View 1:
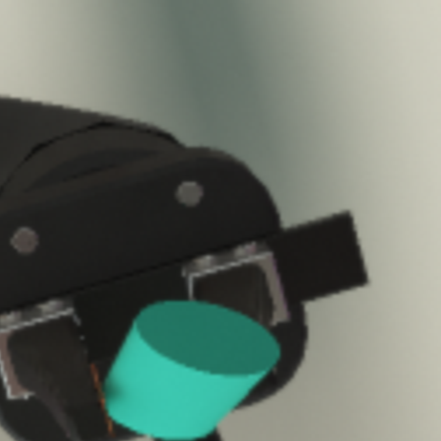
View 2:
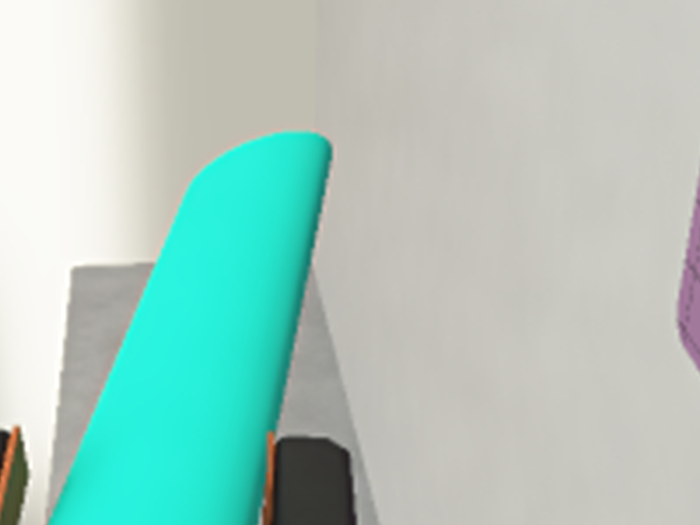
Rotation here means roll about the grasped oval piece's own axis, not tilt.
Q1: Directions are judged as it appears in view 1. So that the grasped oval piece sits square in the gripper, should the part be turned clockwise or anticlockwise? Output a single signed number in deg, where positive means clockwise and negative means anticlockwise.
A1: -29.8
